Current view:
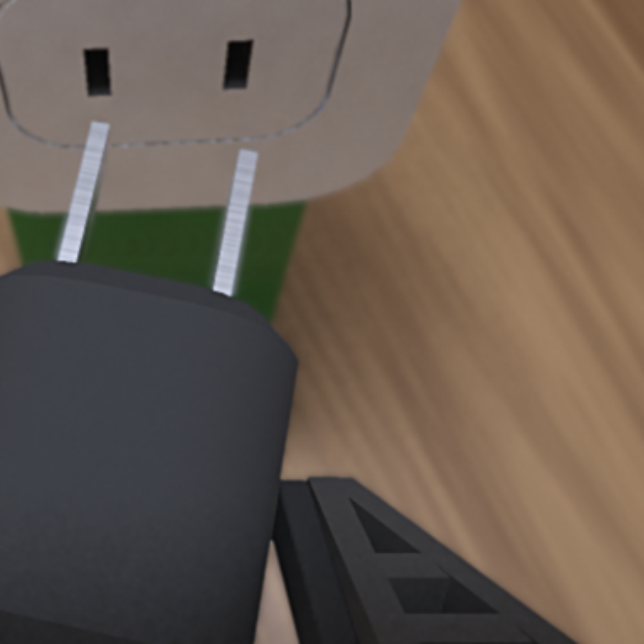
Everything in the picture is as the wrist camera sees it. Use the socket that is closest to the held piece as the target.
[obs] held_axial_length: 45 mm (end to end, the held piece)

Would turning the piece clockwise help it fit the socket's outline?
No.
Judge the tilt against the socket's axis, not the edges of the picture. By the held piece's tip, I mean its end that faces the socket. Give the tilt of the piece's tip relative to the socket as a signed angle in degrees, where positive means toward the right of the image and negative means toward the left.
+13.0°
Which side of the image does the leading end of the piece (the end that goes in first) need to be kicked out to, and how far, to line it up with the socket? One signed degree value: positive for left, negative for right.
13.0°
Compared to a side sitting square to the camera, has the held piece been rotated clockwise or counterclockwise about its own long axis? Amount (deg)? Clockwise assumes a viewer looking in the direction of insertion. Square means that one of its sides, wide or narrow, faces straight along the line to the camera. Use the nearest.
1.4° counterclockwise
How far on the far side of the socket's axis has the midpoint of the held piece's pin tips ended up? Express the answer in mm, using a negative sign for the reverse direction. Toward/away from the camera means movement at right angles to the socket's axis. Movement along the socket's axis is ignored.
-1
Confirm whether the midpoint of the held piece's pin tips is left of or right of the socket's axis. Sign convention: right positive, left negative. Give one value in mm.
0
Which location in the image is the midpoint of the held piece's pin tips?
(171, 153)
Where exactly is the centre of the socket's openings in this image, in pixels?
(167, 69)
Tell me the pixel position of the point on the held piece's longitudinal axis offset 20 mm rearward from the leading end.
(126, 363)
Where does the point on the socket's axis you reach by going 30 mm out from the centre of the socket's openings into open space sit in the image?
(182, 379)
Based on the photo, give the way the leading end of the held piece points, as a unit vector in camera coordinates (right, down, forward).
[0.22, -0.92, 0.32]
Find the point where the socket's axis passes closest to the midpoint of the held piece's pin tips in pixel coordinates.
(171, 157)
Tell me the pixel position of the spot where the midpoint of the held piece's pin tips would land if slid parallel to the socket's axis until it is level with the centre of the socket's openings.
(167, 64)
